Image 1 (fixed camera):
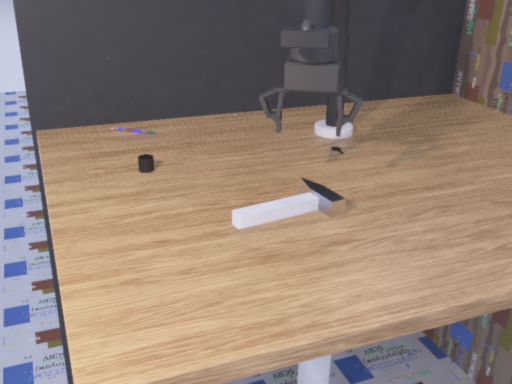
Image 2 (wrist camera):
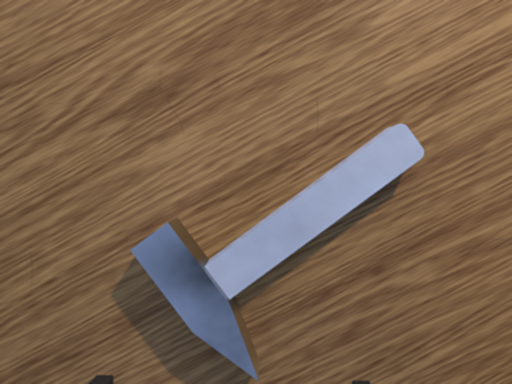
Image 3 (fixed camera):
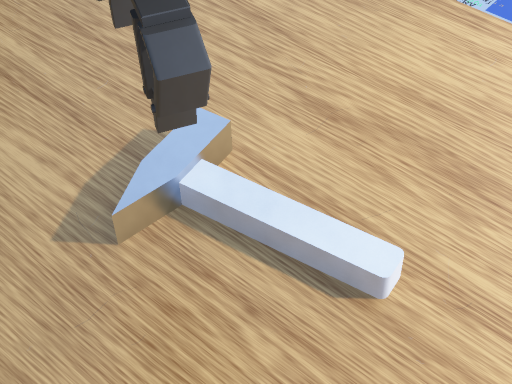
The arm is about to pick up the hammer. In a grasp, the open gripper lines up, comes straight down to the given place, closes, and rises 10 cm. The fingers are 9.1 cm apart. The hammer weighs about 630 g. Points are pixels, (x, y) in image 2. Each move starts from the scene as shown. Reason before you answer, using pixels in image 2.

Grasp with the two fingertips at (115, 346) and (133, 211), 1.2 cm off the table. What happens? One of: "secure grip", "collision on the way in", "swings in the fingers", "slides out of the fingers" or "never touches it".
Way in: clear.
The fingers overlap it by 1.7 cm from their tips.
They meet a corner or a slope.
That's too steep for friction to hold.
Answer: slides out of the fingers

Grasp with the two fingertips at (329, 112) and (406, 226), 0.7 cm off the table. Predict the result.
Way in: clear.
The fingers overlap it by 1.5 cm from their tips.
Width at the pads: 2.6 cm
Once gripped, the pads press on it head-on.
Weight: about 630 g
Center of mass: (206, 281), 12.9 cm horizontally from the middle of where it's gripped
That's more twist than the pads can resist.
Answer: It swings in the fingers, since they grip too far from its center of mass.
